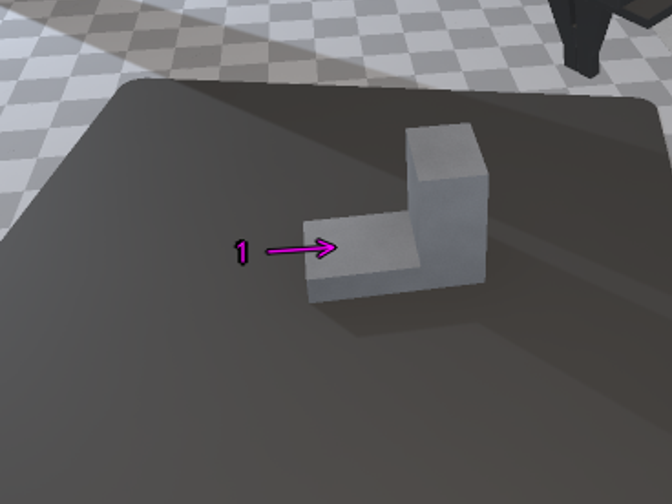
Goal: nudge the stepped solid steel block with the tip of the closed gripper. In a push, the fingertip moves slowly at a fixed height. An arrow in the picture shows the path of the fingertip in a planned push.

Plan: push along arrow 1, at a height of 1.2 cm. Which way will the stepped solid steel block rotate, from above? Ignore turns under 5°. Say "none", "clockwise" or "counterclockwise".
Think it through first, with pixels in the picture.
The push goes from [268, 251] to [333, 247].
In the picture, it goes mostly right.
The center of mass is at [421, 219]. Projected to the push's height, it's at [422, 240].
The push's line passes through the center of mass.
Pushing right, through the center of mass, slides it with almost no turn.
Answer: none
